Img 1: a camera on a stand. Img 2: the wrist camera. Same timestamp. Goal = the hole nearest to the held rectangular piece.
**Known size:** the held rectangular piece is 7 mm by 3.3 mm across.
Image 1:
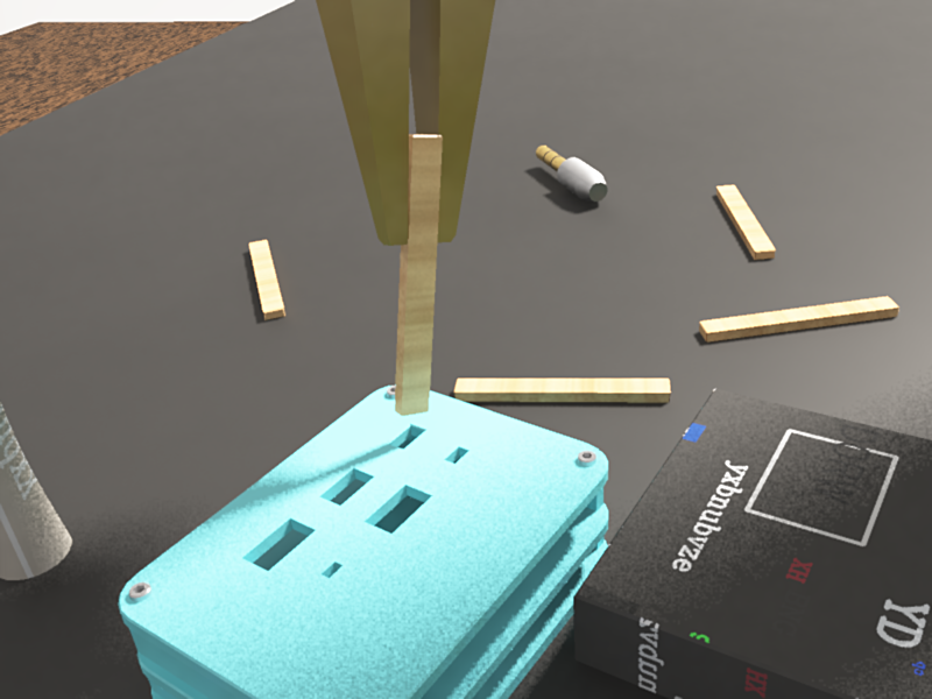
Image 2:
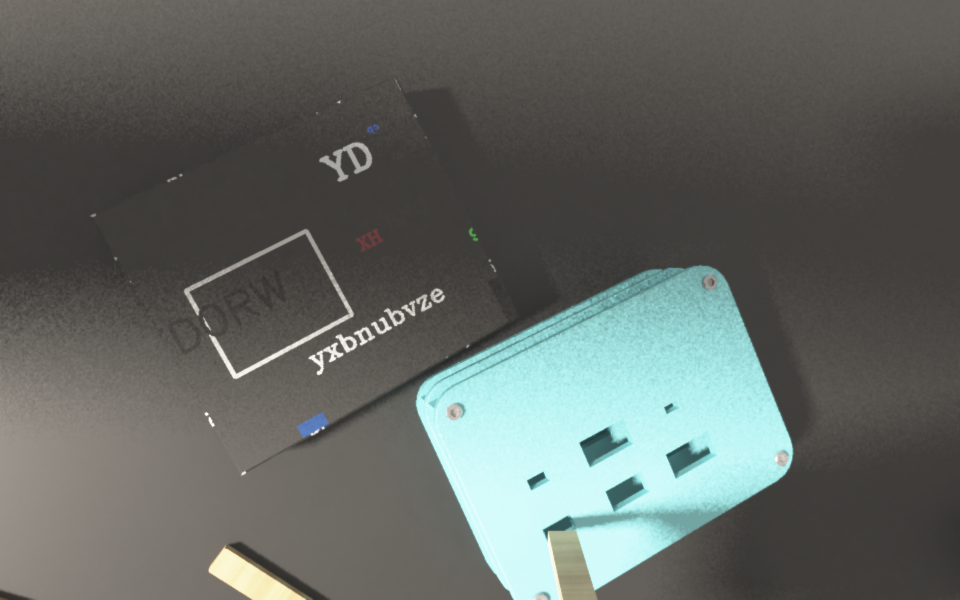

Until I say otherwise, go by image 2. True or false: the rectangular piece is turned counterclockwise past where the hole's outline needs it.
False
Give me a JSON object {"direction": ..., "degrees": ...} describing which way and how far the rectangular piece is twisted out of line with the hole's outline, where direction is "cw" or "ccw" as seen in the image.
{"direction": "cw", "degrees": 23}
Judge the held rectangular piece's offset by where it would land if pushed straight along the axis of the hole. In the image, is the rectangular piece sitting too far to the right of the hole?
No
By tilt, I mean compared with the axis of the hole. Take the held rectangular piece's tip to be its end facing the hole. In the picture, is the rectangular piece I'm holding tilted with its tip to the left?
No
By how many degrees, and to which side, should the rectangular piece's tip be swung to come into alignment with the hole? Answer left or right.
14 degrees, left
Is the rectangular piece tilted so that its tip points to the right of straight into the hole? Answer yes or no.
yes
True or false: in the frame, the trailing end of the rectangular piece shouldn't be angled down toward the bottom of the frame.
True
